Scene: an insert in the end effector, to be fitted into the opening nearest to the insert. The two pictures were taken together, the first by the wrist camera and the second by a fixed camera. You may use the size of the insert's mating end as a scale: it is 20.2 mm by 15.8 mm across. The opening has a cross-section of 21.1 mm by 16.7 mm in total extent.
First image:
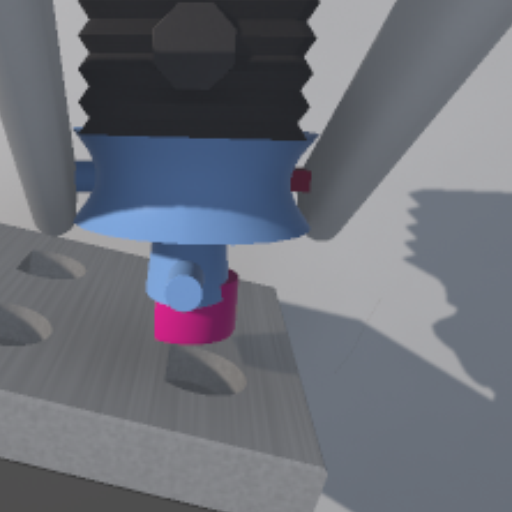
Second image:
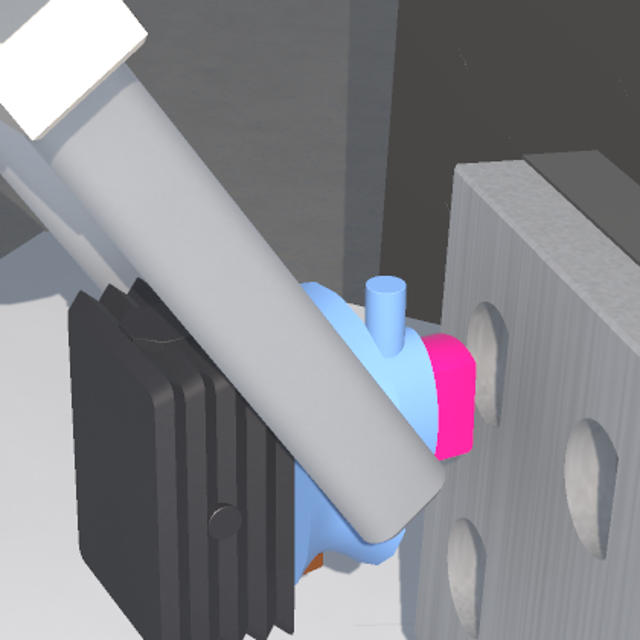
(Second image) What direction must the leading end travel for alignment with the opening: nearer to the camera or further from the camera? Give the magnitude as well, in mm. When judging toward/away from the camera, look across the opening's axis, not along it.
further, 2.7 mm
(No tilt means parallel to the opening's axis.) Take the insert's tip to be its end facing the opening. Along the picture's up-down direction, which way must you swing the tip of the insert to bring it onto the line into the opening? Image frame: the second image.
Downward
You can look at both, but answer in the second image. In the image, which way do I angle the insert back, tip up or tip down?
Tip down
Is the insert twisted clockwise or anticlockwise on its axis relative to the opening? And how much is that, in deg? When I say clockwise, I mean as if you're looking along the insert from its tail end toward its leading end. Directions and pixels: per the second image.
clockwise, 1°
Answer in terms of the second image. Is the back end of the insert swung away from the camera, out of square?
No
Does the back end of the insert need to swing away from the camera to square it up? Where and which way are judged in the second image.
Yes
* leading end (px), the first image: [185, 328]
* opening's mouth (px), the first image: [196, 368]
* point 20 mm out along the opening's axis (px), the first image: [221, 279]
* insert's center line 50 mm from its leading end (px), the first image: [197, 69]
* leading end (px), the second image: [456, 391]
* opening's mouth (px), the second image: [490, 364]
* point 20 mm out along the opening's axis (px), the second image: [376, 375]
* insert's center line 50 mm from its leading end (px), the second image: [179, 464]
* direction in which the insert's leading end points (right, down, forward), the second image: [0.90, -0.20, 0.39]
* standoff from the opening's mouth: 7.4 mm
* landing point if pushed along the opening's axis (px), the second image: [498, 387]
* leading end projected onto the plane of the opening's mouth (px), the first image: [177, 359]
